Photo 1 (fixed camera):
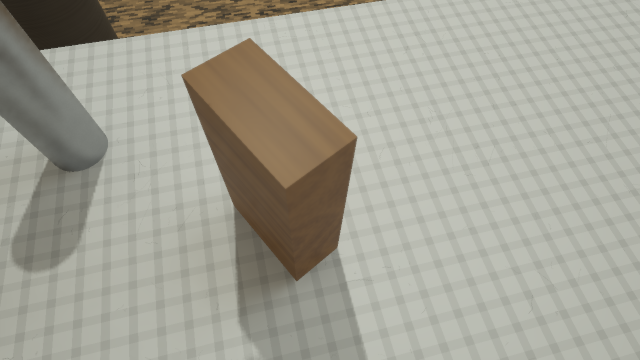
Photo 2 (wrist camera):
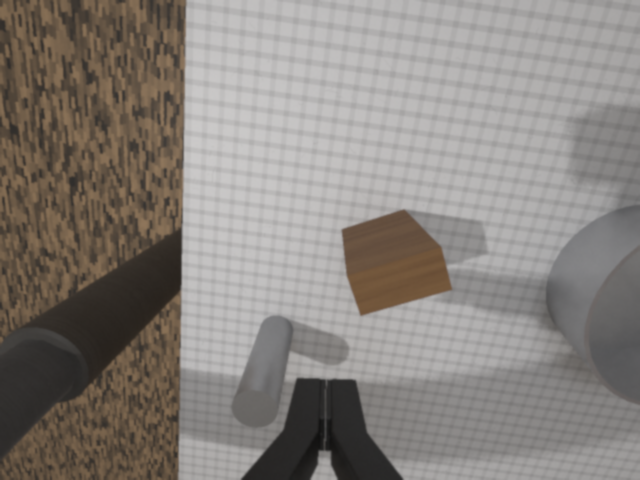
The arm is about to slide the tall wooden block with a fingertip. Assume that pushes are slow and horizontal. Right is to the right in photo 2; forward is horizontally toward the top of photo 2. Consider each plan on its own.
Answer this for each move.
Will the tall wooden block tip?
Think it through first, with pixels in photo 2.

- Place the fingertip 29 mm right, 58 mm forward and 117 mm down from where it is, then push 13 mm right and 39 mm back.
Center of mass: (386, 253)
Path: (371, 198) to (387, 253)
The push is 64 mm up, and the edge of the base is 14 mm past the center of mass.
Tipping takes table friction over about 0.2, and most tables have more.
Answer: Yes.

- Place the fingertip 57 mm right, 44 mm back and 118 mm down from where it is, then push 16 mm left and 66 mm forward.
Center of mass: (386, 253)
Path: (401, 330) to (386, 249)
The push is 64 mm up, and the edge of the base is 15 mm past the center of mass.
Tipping takes table friction over about 0.2, and most tables have more.
Answer: Yes.
